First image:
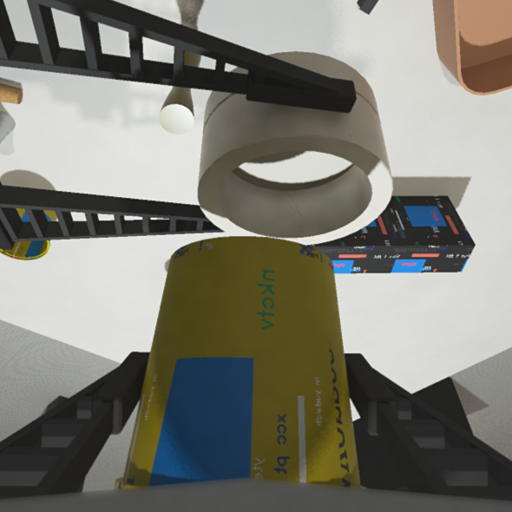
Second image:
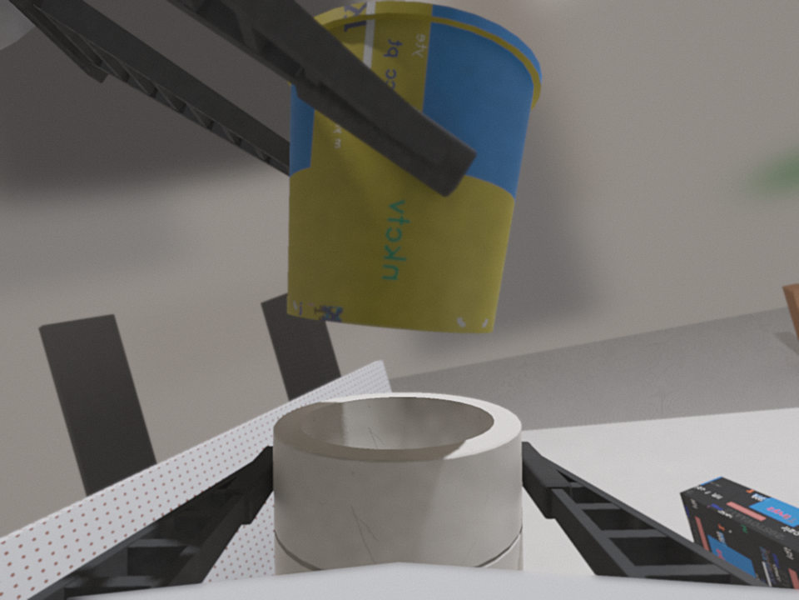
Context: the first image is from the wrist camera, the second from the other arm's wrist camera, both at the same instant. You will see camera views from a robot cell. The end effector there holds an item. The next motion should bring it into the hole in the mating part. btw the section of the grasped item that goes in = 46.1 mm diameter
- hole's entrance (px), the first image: (294, 200)
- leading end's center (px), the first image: (251, 268)
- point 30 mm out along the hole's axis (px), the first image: (298, 287)
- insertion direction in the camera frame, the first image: [0.00, -0.83, 0.56]
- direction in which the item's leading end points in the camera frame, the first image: [0.03, -0.88, 0.47]
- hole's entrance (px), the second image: (397, 417)
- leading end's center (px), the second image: (390, 320)
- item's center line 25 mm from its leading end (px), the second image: (400, 211)
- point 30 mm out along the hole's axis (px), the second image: (395, 301)
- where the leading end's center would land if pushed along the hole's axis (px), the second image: (391, 433)
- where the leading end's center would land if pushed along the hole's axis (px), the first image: (252, 194)
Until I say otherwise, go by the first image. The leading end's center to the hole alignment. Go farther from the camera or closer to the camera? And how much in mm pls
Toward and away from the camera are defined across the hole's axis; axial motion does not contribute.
4 mm farther
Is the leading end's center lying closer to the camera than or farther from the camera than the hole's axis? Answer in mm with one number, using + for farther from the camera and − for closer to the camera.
-4
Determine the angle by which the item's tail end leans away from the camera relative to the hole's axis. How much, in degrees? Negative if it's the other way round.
6
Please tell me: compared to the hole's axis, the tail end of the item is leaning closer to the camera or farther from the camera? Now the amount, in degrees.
6 degrees farther
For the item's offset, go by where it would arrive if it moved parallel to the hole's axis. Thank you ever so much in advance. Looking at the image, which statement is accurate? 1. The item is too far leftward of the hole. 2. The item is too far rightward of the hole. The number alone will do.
1
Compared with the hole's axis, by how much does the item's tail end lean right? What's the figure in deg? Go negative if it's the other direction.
-2
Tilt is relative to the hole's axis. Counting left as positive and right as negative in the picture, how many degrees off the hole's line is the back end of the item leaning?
2°
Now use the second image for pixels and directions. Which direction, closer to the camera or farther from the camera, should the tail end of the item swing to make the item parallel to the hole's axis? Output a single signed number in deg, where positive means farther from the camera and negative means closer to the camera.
1
